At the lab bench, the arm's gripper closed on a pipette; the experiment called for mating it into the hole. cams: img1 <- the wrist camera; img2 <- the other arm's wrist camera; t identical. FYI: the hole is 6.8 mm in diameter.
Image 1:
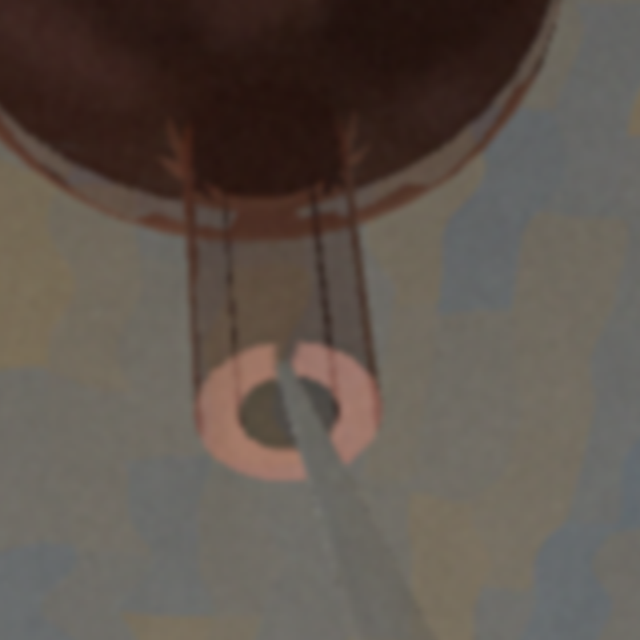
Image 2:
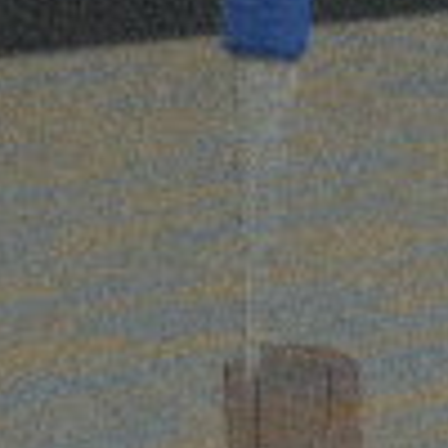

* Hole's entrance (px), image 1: [288, 413]
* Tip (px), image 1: [282, 365]
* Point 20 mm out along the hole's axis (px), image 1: [309, 636]
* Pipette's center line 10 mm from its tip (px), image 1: [333, 490]
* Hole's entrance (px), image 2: [292, 369]
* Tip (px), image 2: [251, 378]
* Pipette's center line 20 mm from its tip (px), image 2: [260, 155]
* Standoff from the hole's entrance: 0.4 mm
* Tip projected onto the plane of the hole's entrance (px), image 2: [251, 381]
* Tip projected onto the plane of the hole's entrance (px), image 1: [282, 362]
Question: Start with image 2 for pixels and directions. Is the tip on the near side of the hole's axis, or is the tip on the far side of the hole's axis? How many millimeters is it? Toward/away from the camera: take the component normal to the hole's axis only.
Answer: 2.6 mm to the near side
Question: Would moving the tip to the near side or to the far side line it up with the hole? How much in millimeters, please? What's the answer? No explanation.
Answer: 2.6 mm to the far side
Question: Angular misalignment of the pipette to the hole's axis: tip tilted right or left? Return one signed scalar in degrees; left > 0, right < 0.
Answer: +4
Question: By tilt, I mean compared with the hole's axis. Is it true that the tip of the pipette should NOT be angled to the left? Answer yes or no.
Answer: yes
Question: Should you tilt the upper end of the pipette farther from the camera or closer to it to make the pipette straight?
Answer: closer
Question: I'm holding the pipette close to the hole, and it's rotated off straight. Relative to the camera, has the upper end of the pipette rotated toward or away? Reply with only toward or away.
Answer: away
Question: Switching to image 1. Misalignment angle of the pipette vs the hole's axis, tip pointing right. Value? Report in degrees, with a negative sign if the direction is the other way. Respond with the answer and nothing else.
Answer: -14
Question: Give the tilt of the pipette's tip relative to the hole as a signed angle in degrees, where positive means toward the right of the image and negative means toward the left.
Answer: -14°
